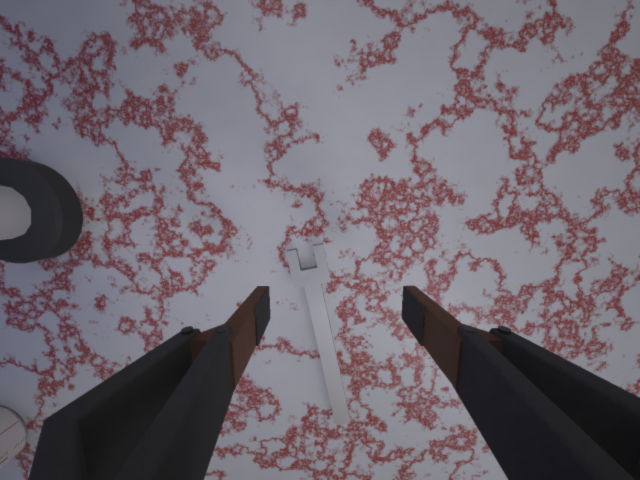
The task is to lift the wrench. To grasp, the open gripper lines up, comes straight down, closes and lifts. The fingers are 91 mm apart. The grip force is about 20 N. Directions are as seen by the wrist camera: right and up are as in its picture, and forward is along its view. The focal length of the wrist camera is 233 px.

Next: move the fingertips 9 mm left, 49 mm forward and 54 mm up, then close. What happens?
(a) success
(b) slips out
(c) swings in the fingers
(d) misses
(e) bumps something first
d

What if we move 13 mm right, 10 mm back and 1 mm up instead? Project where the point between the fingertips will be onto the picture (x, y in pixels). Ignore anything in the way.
[356, 304]

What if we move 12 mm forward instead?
[334, 297]
